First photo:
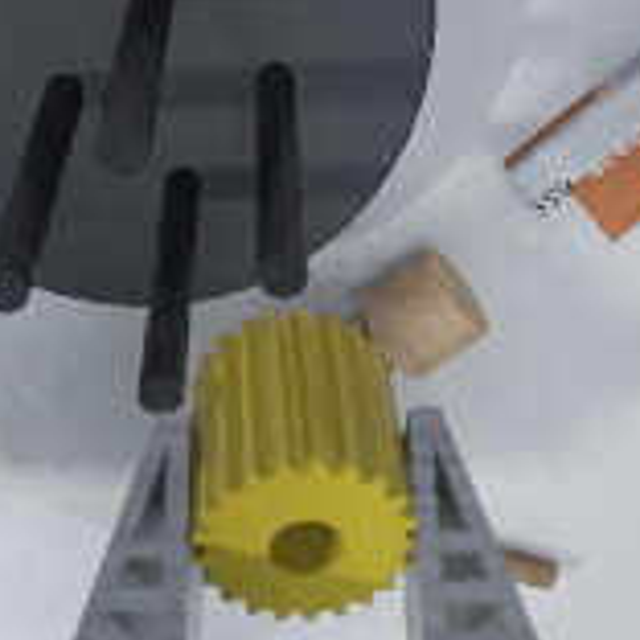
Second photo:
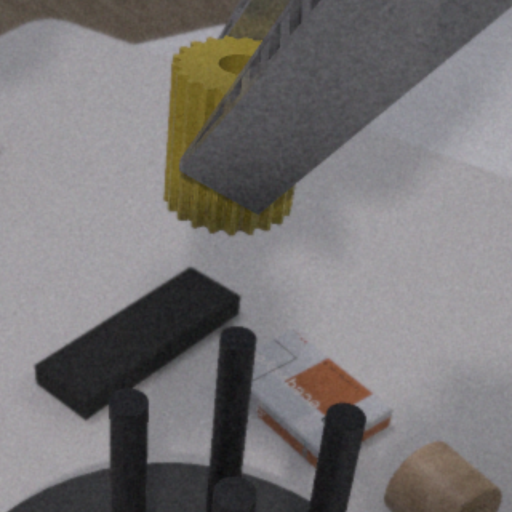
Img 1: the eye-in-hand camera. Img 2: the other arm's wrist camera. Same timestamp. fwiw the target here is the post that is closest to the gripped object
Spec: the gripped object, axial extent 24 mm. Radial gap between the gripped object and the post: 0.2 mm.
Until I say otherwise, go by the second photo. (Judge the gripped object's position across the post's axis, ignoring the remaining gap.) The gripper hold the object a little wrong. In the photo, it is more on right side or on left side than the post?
Left side
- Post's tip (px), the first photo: (283, 276)
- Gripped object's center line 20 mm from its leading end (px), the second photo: (239, 88)
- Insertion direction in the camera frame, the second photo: [-0.01, 0.76, 0.65]
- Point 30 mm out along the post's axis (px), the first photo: (288, 418)
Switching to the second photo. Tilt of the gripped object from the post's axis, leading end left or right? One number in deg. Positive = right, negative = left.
-1
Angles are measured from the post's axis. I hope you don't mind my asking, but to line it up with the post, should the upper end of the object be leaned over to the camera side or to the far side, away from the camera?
Camera side
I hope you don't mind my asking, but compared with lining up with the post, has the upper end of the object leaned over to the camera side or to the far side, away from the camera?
Far side
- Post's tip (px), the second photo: (238, 338)
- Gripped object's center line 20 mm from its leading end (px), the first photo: (303, 518)
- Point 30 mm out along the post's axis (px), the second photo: (251, 201)
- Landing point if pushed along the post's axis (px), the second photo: (217, 334)
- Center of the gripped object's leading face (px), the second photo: (227, 199)
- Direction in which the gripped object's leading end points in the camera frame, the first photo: [-0.07, -0.68, 0.73]
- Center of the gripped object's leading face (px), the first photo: (291, 388)
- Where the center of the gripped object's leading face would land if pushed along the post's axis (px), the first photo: (285, 250)
